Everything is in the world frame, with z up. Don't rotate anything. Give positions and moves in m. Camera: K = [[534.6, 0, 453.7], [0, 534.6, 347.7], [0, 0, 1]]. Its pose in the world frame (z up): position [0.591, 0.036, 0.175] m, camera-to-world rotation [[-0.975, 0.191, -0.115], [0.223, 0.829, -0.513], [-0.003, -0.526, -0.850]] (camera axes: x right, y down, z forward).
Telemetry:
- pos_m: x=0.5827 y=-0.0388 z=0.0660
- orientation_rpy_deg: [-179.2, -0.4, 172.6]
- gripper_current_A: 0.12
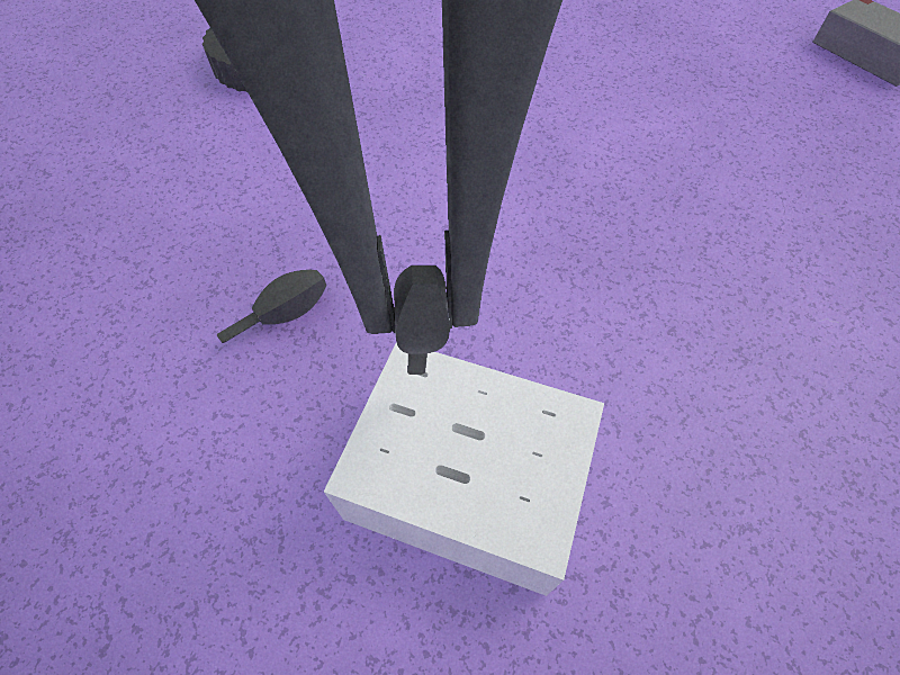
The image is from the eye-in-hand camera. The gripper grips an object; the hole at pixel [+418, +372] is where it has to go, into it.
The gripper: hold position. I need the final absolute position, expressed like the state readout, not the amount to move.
x=0.5827 y=-0.0388 z=0.0660
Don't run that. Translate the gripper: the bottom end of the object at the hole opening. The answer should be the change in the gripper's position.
x=-0.0013 y=-0.0058 z=-0.0104
